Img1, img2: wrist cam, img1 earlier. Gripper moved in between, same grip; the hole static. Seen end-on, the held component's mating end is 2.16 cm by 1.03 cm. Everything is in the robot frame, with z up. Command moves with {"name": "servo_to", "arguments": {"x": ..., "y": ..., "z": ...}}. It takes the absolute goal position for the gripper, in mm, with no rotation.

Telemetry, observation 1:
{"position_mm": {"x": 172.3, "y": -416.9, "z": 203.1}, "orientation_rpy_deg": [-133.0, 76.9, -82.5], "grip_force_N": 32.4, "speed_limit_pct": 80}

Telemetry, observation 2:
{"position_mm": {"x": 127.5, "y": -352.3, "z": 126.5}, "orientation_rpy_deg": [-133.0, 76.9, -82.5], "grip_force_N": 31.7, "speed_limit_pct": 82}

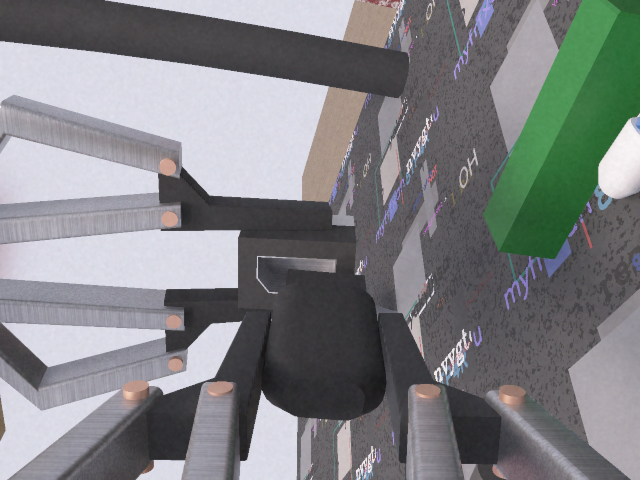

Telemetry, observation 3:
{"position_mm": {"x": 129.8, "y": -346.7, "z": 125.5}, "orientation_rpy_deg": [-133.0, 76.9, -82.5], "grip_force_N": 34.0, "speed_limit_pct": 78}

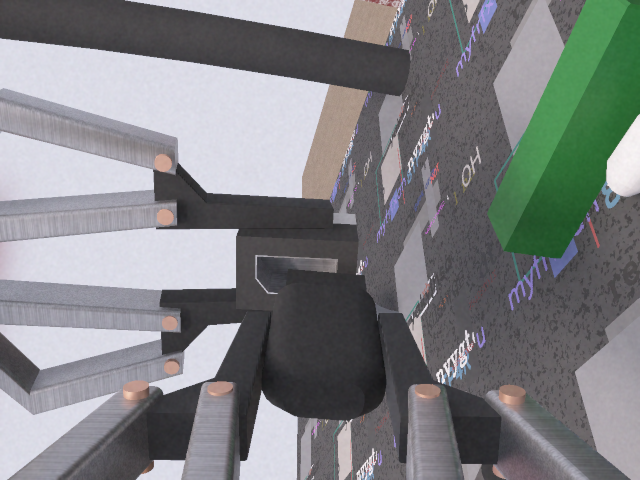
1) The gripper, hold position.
{"name": "servo_to", "arguments": {"x": 129.8, "y": -346.7, "z": 125.5}}
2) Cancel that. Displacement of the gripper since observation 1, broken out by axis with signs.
{"x": -42.5, "y": 70.2, "z": -77.6}
